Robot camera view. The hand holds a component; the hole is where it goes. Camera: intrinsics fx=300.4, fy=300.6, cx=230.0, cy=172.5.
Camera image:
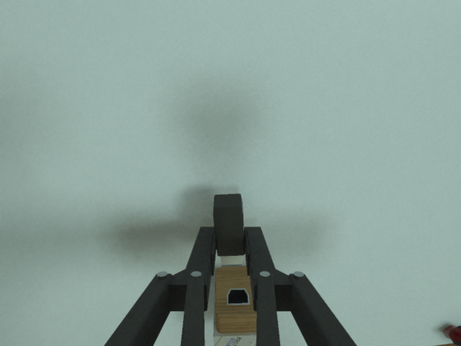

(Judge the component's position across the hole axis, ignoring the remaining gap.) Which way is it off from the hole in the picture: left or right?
Left
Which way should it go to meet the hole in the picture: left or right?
Right
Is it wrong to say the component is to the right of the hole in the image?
Yes
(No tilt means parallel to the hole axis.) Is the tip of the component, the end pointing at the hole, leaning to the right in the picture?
Yes
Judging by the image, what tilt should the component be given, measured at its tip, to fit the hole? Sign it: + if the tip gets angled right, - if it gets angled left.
-2.5°
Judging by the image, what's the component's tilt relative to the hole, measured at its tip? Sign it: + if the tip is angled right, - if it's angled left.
2.5°
